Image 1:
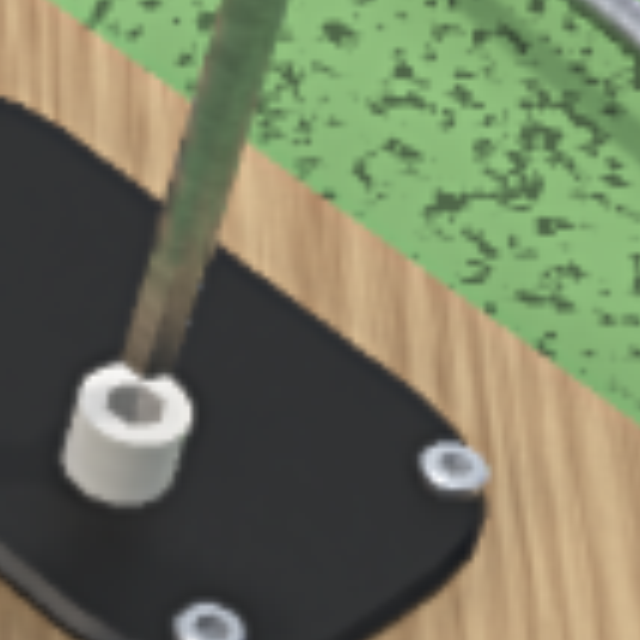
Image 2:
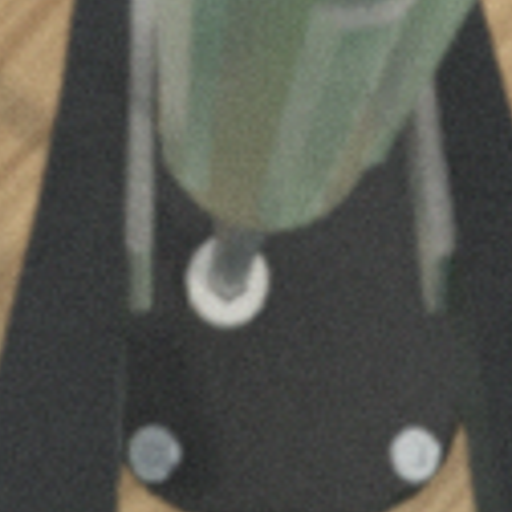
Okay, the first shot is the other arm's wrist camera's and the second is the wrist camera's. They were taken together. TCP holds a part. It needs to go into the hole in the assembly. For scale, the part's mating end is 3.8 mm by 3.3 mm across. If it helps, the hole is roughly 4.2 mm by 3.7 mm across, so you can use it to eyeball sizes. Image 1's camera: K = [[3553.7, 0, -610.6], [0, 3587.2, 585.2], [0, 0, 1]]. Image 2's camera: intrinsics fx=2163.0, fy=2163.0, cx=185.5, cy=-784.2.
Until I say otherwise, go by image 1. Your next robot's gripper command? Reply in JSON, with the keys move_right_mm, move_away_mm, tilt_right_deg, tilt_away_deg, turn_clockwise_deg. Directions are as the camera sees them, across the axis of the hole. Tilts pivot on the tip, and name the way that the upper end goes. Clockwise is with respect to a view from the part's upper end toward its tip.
{"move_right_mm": 0.0, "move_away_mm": 0.0, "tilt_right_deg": 0, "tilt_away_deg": 0, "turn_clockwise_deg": 0}

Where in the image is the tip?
[148, 363]

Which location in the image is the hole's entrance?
[135, 404]

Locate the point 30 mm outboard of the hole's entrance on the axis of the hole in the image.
[244, 36]

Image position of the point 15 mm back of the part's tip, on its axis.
[200, 184]

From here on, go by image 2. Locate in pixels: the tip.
[228, 275]

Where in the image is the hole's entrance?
[227, 278]

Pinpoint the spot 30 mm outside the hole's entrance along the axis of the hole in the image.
[237, 240]

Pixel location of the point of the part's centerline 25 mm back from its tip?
[236, 242]

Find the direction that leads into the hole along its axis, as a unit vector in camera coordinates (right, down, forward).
[-0.01, 0.52, 0.85]

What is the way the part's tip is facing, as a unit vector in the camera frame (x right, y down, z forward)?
[-0.01, 0.52, 0.85]

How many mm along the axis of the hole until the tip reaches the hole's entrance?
4 mm

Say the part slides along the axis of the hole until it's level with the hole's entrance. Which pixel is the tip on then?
[227, 279]

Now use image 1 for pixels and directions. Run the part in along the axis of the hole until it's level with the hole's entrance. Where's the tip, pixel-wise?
[135, 404]
